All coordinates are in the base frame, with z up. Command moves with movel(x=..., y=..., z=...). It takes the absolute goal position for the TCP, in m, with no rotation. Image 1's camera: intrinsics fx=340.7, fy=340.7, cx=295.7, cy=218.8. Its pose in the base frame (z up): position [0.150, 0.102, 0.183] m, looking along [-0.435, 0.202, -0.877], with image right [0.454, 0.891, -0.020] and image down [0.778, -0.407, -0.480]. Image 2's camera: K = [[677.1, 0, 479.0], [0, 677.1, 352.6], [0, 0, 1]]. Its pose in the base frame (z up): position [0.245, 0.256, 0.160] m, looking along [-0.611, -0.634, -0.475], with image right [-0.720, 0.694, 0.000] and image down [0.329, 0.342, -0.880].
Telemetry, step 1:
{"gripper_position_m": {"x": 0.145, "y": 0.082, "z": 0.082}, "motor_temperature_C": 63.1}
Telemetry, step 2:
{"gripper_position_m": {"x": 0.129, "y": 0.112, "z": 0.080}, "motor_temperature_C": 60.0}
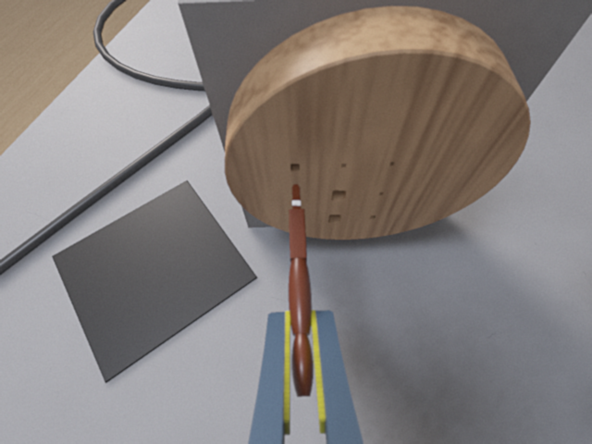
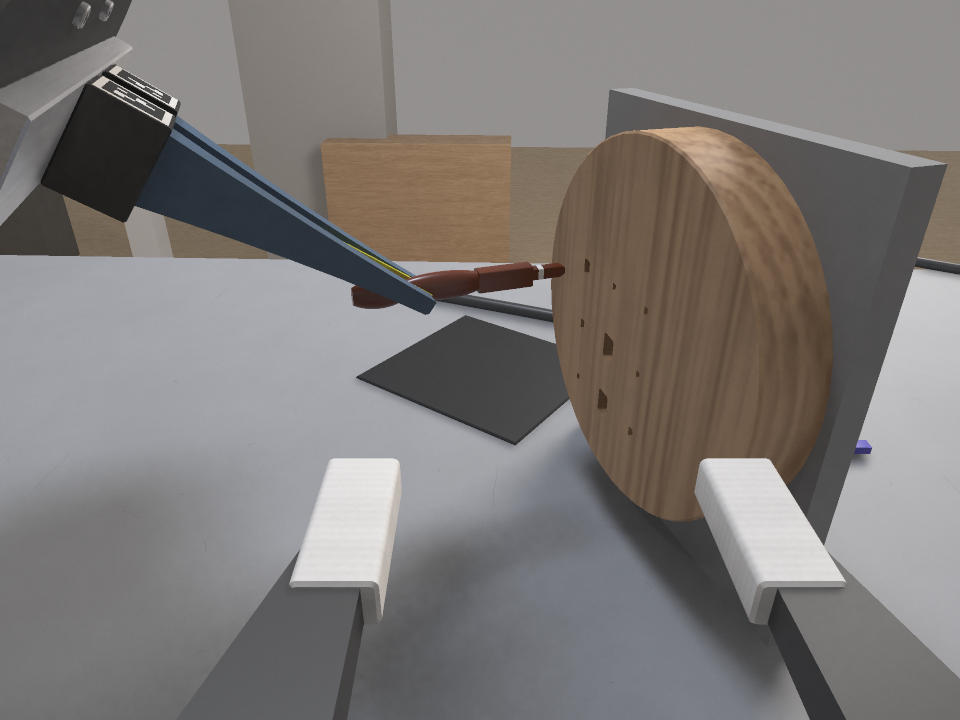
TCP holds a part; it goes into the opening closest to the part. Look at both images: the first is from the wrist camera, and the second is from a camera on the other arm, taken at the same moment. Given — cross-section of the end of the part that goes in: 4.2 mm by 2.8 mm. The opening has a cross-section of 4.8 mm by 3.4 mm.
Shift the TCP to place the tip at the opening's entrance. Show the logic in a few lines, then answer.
Now at {"x": 0.129, "y": 0.112, "z": 0.080}
Move by {"x": -0.007, "y": 0.003, "z": 0.000}
x: 0.129 - 0.007 = 0.122
y: 0.112 + 0.003 = 0.115
z: 0.080 + 0.000 = 0.080
Answer: movel(x=0.122, y=0.115, z=0.080)
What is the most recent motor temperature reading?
60.0 C
